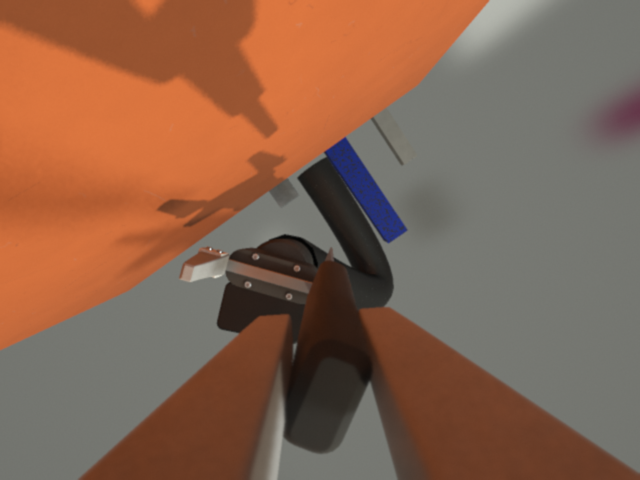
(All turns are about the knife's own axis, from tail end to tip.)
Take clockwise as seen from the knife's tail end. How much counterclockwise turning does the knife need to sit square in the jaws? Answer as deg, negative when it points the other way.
26

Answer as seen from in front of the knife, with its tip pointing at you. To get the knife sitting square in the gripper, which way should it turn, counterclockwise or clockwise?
clockwise

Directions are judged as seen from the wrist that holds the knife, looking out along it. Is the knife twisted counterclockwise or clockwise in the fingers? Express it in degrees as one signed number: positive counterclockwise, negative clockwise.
-26
